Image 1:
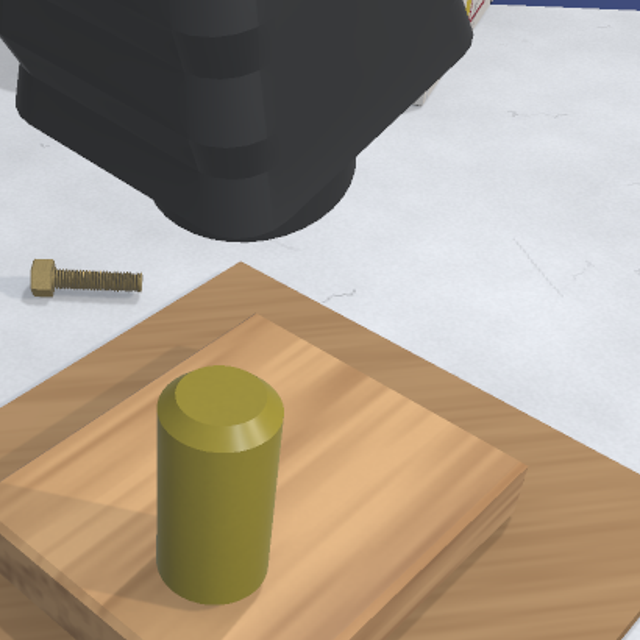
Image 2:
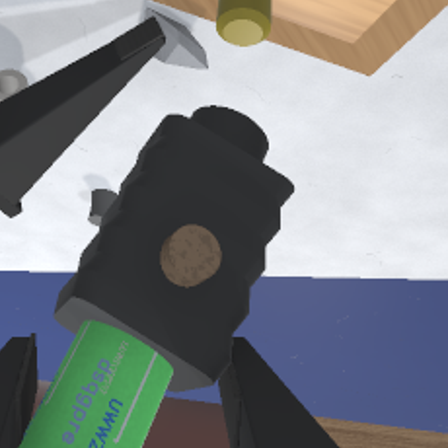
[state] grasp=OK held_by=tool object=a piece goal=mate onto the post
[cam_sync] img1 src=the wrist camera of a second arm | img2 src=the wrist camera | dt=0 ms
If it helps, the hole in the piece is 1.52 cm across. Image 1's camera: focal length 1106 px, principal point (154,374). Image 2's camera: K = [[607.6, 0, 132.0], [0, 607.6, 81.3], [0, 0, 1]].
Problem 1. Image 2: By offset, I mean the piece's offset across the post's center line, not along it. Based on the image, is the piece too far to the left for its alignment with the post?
Yes

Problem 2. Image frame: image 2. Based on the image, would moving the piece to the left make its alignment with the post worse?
Yes

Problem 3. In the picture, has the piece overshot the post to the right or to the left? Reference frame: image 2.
It has overshot to the left.

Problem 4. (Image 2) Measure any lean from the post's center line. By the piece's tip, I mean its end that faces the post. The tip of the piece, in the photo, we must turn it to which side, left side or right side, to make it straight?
left

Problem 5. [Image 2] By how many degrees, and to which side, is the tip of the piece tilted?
17° to the right

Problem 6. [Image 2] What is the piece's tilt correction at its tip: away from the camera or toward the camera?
The tip needs 2° toward the camera.

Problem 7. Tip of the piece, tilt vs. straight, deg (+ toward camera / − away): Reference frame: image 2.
-2°

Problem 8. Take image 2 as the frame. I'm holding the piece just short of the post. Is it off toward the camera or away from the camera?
It's off away from the camera.

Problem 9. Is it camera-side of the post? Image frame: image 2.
No.
